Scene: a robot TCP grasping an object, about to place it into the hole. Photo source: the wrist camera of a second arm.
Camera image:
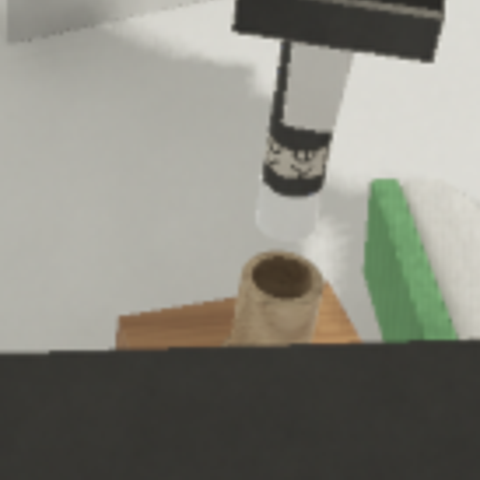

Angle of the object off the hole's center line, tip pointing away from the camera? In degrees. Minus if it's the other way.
0
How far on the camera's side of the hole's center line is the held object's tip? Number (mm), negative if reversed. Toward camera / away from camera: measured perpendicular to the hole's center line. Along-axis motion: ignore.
0.0
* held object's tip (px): (285, 223)
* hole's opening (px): (282, 277)
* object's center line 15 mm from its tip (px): (297, 153)
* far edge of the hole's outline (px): (286, 257)
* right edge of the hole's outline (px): (313, 282)
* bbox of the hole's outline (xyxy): [251, 256, 314, 299]
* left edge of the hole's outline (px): (252, 271)
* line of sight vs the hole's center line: 48 degrees
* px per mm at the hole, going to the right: 5.6
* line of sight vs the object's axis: 50 degrees
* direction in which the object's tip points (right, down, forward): [-0.05, 0.68, 0.73]
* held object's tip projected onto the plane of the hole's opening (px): (275, 276)
